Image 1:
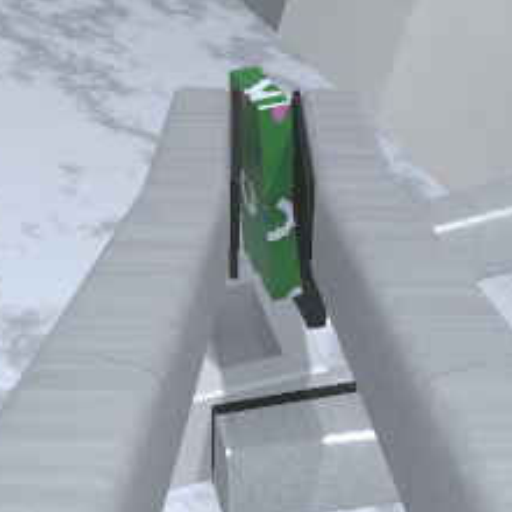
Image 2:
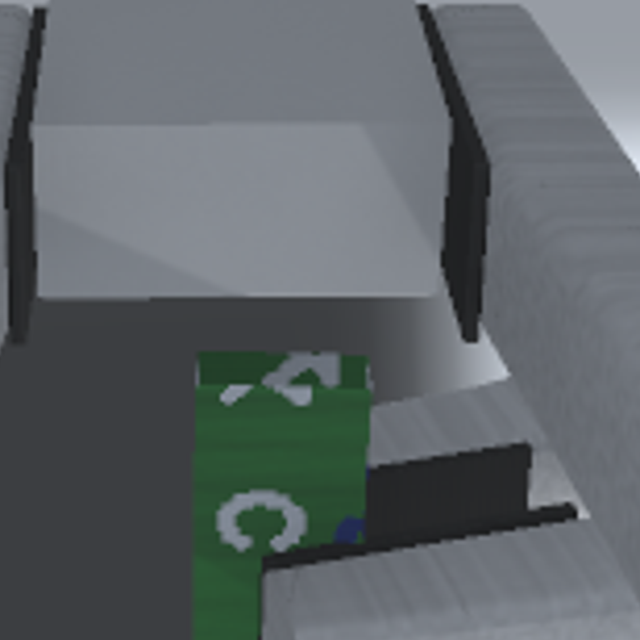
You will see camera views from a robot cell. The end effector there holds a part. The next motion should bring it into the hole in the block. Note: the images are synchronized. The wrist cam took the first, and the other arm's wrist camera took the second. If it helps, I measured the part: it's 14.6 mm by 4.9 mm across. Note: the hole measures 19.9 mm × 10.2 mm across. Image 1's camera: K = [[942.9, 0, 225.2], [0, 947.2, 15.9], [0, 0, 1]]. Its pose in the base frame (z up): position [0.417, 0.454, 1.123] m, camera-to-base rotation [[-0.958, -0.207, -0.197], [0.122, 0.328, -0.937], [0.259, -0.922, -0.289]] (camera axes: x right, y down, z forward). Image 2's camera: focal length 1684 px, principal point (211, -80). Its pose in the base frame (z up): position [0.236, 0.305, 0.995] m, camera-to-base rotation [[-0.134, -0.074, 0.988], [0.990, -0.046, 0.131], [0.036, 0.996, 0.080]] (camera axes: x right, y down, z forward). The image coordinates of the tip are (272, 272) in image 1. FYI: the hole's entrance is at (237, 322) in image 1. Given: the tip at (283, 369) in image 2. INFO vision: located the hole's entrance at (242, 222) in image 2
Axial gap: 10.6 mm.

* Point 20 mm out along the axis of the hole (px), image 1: (227, 217)
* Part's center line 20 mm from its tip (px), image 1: (263, 160)
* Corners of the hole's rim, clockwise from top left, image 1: (194, 293), (251, 281), (283, 354), (220, 369)
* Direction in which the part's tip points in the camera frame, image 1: [0.08, 0.94, 0.34]
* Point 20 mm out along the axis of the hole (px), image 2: (238, 413)
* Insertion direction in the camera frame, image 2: [0.01, -0.91, -0.41]
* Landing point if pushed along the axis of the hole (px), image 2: (286, 263)
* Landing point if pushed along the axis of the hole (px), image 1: (276, 327)
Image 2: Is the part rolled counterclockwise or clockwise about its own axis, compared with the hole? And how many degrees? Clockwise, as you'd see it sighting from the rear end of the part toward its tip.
3 degrees counterclockwise
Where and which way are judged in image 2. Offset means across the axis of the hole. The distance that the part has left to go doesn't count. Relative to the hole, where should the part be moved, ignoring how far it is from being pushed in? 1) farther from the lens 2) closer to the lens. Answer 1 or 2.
1
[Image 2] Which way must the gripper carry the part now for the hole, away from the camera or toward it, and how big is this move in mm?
Away from the camera, 5.5 mm.
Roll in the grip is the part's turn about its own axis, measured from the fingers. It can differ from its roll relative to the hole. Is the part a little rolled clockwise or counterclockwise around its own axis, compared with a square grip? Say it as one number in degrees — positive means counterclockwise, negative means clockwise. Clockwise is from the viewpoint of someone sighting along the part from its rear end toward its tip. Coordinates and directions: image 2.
17
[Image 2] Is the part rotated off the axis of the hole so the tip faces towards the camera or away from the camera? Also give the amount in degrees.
0 degrees
